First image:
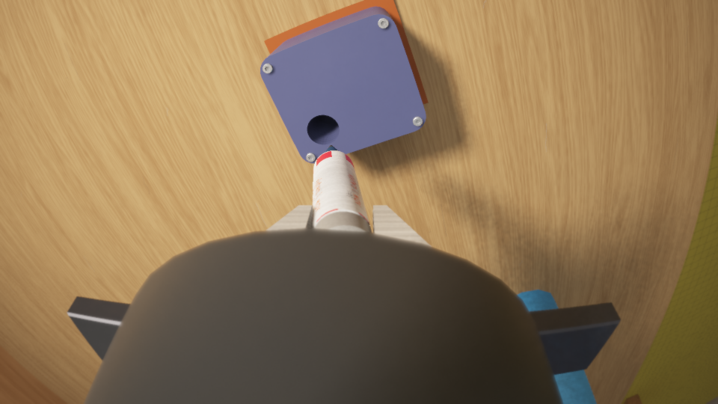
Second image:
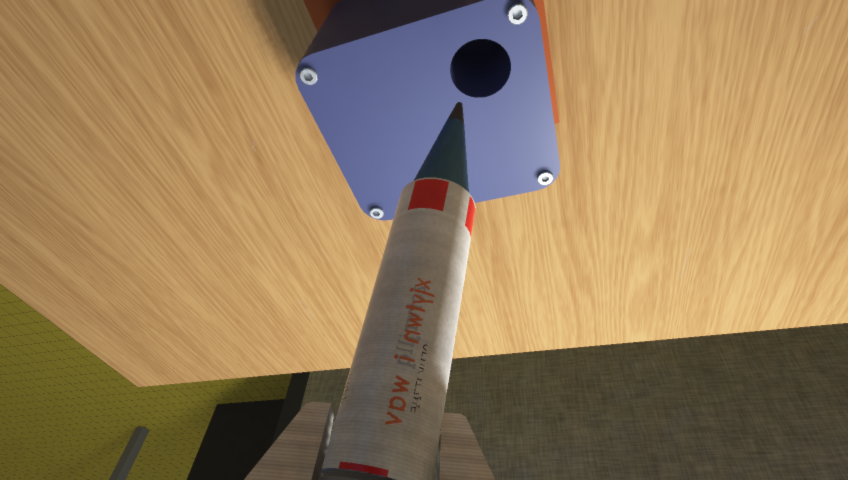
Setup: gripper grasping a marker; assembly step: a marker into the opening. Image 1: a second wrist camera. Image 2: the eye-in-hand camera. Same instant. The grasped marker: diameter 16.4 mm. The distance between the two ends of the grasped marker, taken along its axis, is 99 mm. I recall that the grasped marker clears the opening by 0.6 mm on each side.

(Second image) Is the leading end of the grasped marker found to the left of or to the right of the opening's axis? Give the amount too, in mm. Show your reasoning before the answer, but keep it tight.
Leading end at x=459, y=104, opening at x=480, y=69
Gap along the axis ≈ 21.5 mm
Pushed straight in, it lands at x=459, y=68
Its miss has a component of 20.5 px to the left
Scale that way ≈ 3.45 px/mm
Offset = 20.5 / 3.45 = 5.9 mm
Answer: 5.9 mm left
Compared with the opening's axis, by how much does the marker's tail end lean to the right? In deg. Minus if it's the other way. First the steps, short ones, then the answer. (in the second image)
Leading end at x=459, y=104
50 mm back along its center line: x=424, y=263
If it were straight, that would be at x=457, y=237
The difference has a component of 35.9 px to the left
At about 5.28 px/mm, that's 35.9 / 5.28 = 6.8 mm
Its tail end leans asin(6.8 / 50) = 8° that way, so its leading end points to the right
Answer: -8
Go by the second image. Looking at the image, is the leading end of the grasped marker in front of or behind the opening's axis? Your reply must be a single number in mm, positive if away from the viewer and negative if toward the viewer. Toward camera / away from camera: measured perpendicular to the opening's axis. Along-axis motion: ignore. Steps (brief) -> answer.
The second image: leading end at x=459, y=104, opening at x=480, y=69
The first image: leading end at x=331, y=146, opening at x=323, y=130
Let g be the gap along the axis, d the offset away from the second image's camera, and s the offset to the right in the second image
s ≈ -5.9 mm
In the second image it looks 8.0 mm out along the axis: 0.41 g + 0.91 d + 0.05 s = 8.0
In the first image it looks 7.1 mm out along the axis: 0.41 g - 0.84 d + 0.36 s = 7.1
Solving: g = 21.4 mm, d = -0.5 mm
Answer: -0.5
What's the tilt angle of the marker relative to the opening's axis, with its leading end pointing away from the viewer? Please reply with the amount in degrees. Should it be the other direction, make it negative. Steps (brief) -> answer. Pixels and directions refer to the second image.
If it were straight, the marker would be seen about 28° from end-on
It's seen about 38° from end-on
Its tail end leans 38 - 28 = 10° away from the viewer, so its leading end points toward the viewer
Answer: -10
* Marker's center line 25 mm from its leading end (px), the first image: x=332, y=162
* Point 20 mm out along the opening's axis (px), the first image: x=319, y=146
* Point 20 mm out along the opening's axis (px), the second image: x=482, y=102
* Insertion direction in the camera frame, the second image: [0.06, -0.69, 0.72]
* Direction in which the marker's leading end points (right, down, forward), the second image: [0.18, -0.79, 0.58]
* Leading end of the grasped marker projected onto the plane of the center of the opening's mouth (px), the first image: x=334, y=129
